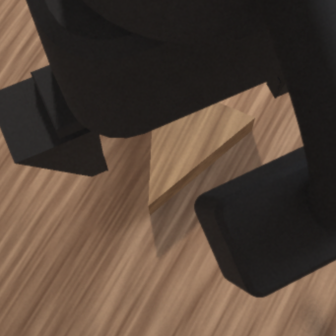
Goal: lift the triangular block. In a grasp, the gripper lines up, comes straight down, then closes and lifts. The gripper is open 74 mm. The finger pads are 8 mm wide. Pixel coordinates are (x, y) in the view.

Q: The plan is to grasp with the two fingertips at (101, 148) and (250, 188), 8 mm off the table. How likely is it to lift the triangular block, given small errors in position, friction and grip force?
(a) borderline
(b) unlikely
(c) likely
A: c
